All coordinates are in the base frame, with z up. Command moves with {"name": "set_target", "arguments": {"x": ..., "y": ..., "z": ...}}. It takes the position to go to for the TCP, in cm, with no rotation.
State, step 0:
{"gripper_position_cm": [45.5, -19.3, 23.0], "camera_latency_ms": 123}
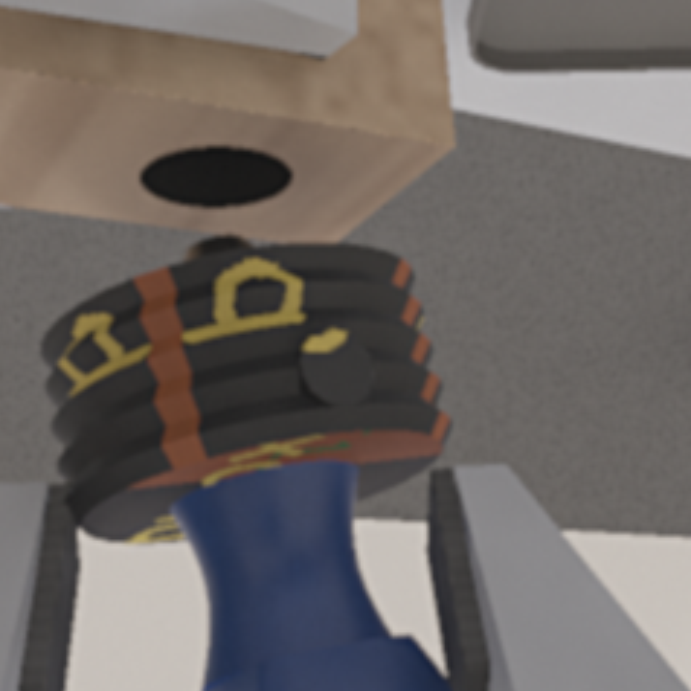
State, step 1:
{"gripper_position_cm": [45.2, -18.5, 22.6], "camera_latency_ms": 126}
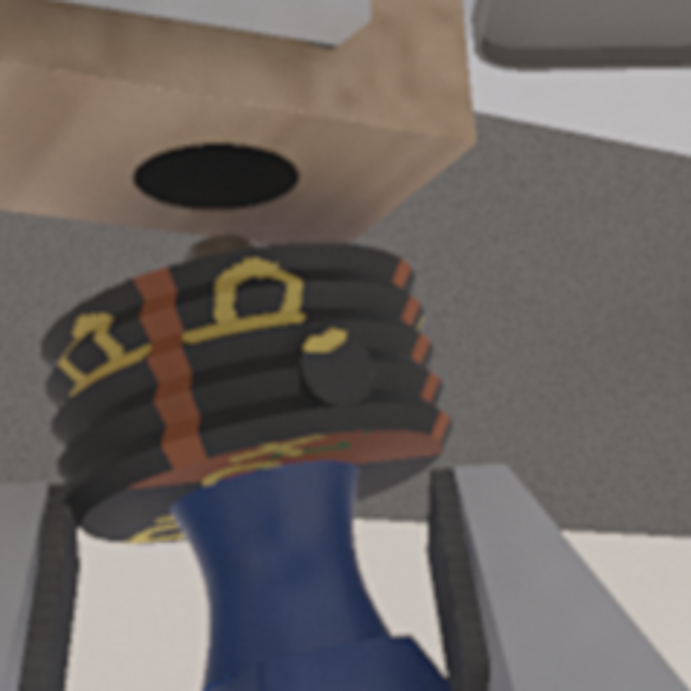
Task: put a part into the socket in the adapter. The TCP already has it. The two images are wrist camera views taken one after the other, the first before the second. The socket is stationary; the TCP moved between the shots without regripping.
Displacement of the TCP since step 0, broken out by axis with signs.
[-0.3, 0.8, -0.4]
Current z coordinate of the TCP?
22.6 cm
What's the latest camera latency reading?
126 ms
